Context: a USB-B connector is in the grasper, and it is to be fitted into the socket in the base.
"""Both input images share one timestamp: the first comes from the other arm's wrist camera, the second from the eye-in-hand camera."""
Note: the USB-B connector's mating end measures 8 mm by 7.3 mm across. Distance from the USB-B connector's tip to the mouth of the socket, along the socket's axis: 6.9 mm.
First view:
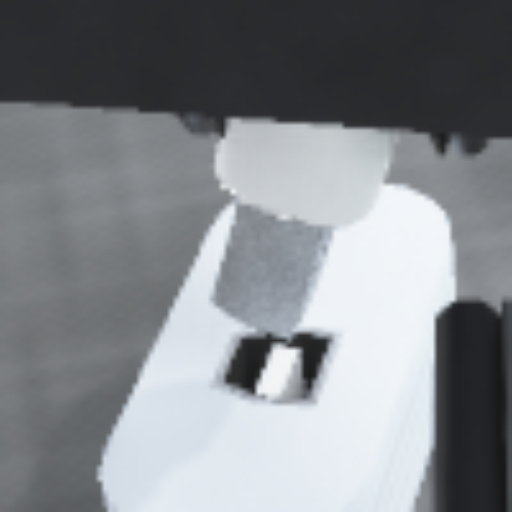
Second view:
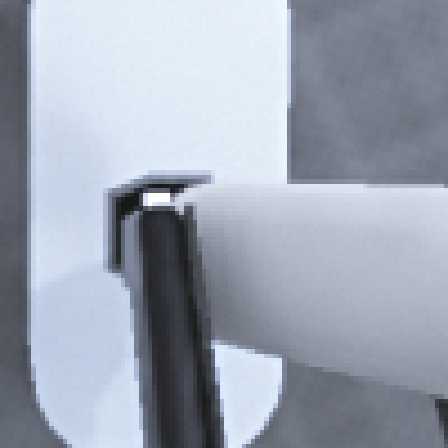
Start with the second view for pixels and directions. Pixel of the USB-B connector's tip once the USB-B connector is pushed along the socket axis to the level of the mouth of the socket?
(155, 237)

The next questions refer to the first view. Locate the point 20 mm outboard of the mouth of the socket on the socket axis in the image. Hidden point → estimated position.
(250, 166)

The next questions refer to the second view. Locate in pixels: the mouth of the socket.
(159, 230)

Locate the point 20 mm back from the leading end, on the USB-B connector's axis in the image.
(278, 266)

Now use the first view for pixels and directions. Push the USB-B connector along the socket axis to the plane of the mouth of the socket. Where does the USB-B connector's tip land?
(270, 367)

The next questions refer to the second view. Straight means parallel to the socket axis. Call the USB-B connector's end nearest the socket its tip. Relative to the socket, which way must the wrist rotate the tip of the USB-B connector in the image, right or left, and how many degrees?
Right, 18 degrees

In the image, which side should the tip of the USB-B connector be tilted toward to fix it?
Right

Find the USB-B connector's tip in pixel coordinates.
(163, 251)

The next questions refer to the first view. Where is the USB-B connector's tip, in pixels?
(261, 302)

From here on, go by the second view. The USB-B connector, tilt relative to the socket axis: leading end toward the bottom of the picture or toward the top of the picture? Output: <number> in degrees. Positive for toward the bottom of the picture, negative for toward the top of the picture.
7

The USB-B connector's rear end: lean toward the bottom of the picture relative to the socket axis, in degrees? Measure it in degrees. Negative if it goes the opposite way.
-7

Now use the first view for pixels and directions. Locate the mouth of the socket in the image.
(276, 363)

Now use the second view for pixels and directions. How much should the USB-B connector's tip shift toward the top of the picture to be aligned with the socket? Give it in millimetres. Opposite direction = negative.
0.6

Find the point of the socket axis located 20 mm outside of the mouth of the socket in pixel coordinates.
(187, 275)

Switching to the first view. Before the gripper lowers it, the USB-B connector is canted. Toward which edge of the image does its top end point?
Right

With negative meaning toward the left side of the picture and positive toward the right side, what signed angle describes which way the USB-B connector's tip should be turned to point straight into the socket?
+19°
